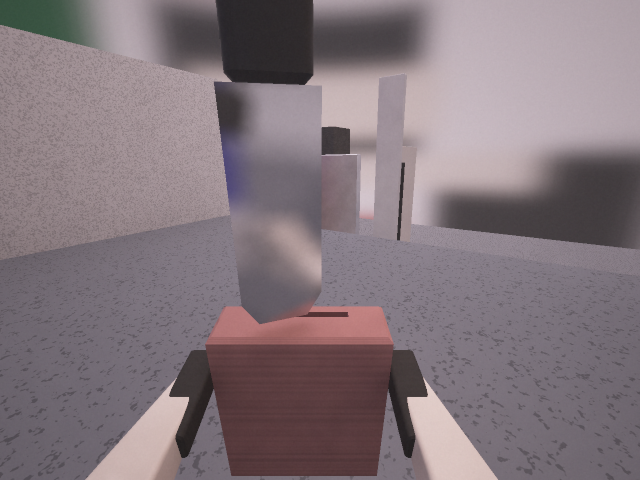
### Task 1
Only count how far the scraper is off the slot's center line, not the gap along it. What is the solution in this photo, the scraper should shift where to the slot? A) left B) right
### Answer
B
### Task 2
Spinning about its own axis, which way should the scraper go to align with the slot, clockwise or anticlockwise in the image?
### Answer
It should go clockwise.
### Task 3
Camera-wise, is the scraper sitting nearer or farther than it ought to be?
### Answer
nearer
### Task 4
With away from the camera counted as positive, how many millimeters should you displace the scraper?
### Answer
5.0 mm
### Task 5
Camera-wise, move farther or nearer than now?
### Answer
Farther
